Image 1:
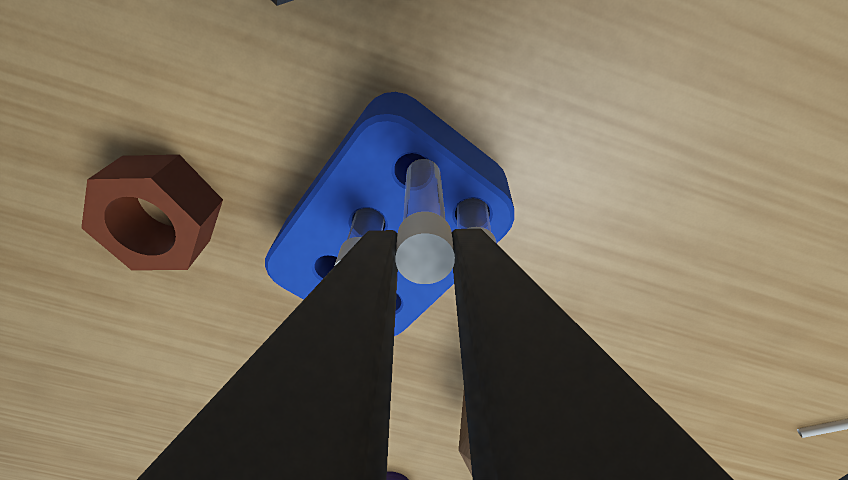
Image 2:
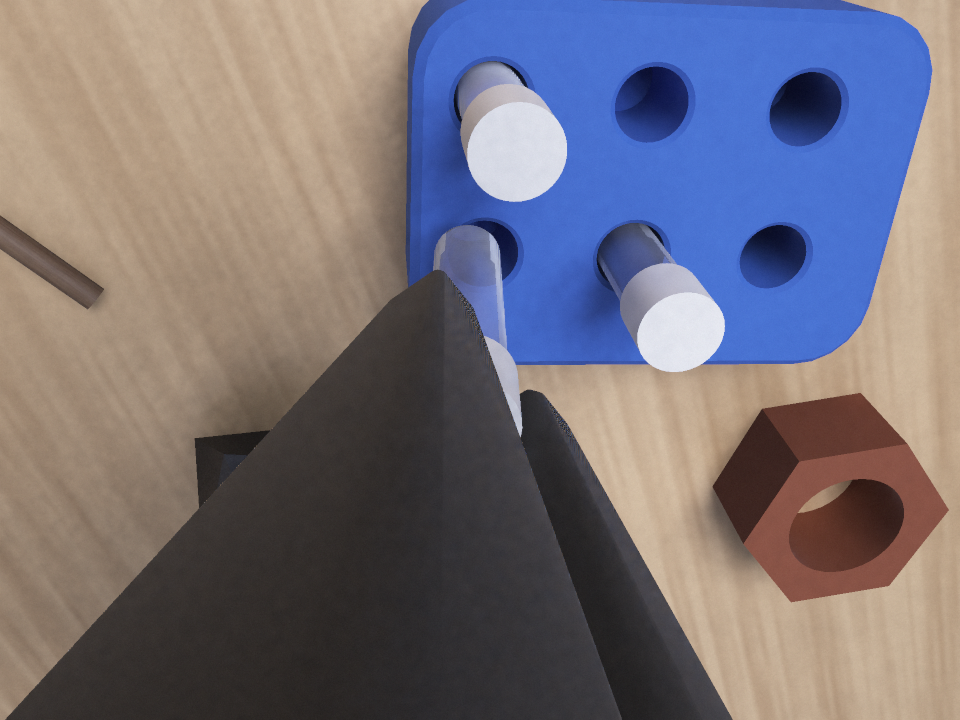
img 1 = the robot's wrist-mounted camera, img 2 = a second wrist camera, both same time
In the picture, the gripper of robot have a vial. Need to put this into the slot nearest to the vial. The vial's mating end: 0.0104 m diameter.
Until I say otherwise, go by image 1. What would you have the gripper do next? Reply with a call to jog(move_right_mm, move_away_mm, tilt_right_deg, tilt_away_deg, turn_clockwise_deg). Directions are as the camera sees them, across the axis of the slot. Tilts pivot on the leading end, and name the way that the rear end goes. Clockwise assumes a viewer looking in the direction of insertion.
jog(-3.4, 1.6, -2, 5, 0)
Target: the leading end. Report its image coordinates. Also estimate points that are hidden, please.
[423, 174]
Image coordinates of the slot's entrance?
[412, 171]
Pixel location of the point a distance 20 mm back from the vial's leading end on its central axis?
[423, 201]
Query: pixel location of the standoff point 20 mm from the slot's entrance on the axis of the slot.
[408, 202]
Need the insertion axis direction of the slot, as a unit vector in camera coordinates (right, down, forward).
[0.04, -0.55, 0.83]
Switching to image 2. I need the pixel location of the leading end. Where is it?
[467, 253]
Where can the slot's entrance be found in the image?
[483, 256]
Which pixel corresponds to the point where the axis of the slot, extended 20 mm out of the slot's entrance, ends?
[497, 308]
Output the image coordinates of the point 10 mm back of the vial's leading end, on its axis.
[467, 279]
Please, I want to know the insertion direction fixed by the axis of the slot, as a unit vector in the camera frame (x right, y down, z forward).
[-0.10, -0.48, 0.87]
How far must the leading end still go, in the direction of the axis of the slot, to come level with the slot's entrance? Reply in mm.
4.3 mm
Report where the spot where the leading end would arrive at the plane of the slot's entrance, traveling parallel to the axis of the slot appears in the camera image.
[465, 243]
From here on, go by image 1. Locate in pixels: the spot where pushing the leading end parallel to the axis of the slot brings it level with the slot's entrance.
[424, 168]
